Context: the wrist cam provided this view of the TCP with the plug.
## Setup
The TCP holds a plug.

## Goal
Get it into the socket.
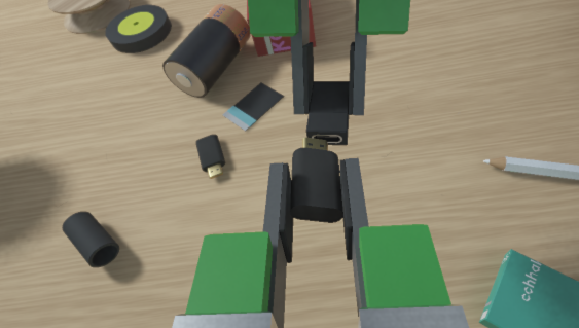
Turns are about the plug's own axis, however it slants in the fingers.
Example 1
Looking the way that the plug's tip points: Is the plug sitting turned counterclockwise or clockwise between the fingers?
Clockwise
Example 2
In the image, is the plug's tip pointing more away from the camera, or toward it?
Away
